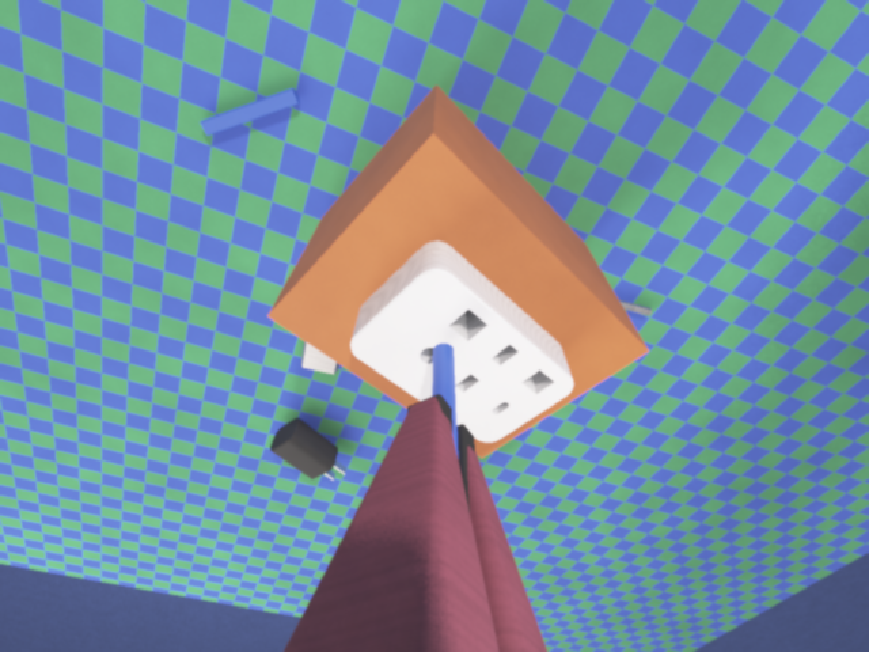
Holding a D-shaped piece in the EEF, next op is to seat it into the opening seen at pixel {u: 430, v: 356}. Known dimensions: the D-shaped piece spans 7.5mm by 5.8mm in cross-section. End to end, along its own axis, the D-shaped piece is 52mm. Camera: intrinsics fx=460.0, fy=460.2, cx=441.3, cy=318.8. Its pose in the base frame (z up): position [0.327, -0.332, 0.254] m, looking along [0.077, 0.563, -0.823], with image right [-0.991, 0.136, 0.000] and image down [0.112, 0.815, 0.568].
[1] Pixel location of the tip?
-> [443, 351]

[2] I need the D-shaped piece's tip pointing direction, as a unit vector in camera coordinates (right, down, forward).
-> [0.00, -0.57, 0.82]

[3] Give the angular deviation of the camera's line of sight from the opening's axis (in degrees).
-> 39

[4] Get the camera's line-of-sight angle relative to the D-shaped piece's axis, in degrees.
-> 39

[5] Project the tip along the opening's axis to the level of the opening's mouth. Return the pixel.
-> [443, 344]

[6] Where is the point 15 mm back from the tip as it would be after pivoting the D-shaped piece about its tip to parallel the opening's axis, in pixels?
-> [443, 380]

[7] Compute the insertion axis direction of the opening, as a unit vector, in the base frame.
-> [0.00, 0.00, -1.00]

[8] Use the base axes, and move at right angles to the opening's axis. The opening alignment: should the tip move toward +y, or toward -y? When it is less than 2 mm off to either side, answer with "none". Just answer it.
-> +y

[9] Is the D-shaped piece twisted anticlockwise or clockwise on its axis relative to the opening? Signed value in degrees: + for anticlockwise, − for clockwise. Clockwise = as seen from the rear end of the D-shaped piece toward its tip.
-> -16

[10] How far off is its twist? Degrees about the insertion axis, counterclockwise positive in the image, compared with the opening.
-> -16

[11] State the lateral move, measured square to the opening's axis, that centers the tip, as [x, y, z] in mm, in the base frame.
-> [5.3, 4.8, 0.0]

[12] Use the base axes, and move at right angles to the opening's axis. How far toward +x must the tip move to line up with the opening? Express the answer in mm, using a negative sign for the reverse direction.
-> 5.3

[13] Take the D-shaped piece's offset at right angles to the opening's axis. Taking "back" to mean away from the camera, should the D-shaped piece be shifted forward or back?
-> back

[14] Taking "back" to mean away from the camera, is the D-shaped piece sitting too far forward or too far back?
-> too far forward

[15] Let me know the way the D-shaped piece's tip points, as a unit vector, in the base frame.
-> [0.00, 0.00, -1.00]
